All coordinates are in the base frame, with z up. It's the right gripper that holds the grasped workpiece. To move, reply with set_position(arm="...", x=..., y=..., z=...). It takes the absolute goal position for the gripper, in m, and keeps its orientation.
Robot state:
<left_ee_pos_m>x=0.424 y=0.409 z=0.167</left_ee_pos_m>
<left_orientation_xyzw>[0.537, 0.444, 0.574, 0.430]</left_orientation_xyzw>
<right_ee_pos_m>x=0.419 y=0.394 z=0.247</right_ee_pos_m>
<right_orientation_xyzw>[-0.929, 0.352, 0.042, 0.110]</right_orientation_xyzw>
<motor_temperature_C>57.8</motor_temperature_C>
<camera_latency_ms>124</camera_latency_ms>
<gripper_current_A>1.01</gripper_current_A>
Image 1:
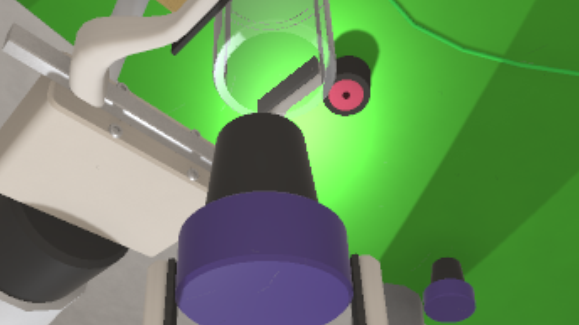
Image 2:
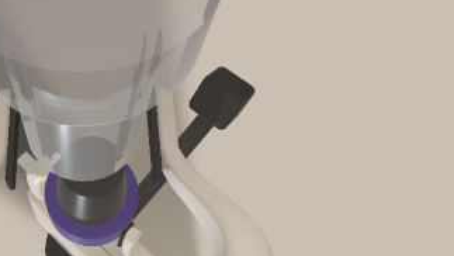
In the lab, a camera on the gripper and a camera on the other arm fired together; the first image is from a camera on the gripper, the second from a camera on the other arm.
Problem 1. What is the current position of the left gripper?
x=0.424 y=0.409 z=0.167
